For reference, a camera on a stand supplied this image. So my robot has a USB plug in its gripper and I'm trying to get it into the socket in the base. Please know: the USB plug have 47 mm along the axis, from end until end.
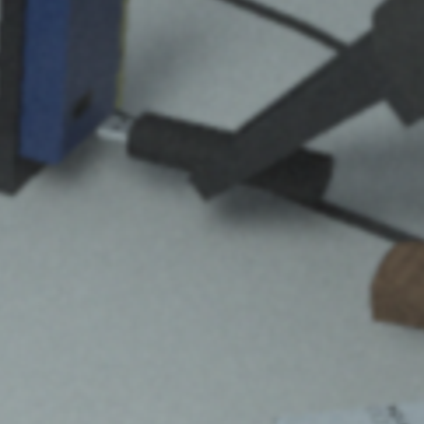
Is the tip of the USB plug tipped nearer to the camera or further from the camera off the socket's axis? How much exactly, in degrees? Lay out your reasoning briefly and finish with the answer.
If it were straight, the USB plug would be seen about 69° from end-on
It's seen about 70° from end-on
Its tail end leans 70 - 69 = 1° further from the camera, so its tip points nearer to the camera
Answer: nearer, 1°

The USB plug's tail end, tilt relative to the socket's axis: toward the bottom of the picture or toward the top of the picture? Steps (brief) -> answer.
Tip at (105, 126)
30 mm back along its center line: (242, 158)
If it were straight, that would be at (240, 164)
The difference has a component of 5.8 px toward the top of the picture
At about 5.02 px/mm, that's 5.8 / 5.02 = 1.2 mm
Its tail end leans asin(1.2 / 30) = 2° that way, so its tip points toward the bottom of the picture
Answer: up
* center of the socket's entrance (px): (82, 104)
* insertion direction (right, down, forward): [-0.87, -0.21, 0.44]
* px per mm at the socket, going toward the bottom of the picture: 4.9
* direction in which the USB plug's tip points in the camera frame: [-0.89, -0.17, 0.43]
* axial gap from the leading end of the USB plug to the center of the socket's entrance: 3.6 mm
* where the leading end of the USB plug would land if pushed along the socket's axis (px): (89, 122)
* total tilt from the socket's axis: 2°
